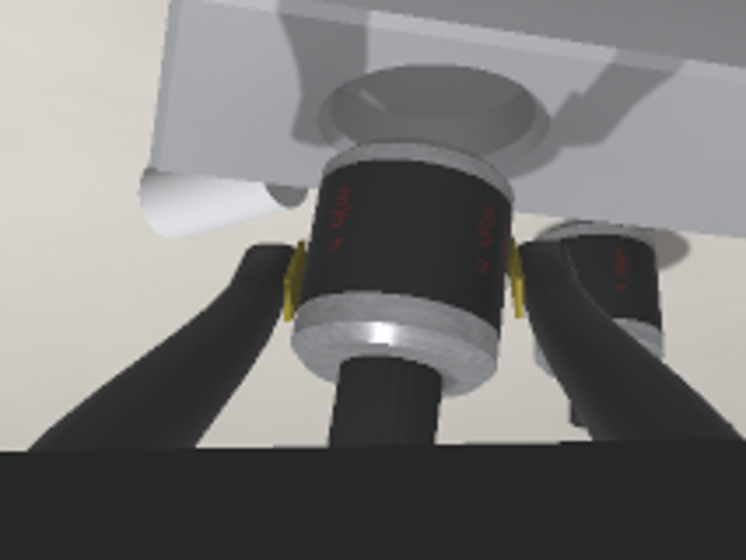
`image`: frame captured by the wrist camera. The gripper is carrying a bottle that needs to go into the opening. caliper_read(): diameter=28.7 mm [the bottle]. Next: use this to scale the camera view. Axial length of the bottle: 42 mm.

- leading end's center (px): (420, 176)
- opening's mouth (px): (433, 125)
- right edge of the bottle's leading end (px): (502, 186)
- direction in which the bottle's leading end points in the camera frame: [0.10, -0.87, 0.48]
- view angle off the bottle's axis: 64°
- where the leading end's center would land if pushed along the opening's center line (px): (420, 129)
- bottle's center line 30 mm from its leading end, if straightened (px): (416, 371)

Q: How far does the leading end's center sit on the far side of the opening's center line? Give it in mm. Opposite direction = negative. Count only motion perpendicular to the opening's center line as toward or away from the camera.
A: 1

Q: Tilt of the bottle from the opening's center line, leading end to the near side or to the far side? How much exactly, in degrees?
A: near side, 1°

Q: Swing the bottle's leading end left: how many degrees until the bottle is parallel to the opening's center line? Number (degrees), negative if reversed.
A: 7

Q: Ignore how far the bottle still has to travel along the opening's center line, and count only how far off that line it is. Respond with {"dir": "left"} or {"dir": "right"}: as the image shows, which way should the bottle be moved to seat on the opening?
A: {"dir": "right"}

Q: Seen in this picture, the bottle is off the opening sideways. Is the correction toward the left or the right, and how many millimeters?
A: Toward the right, 2 mm
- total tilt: 7°
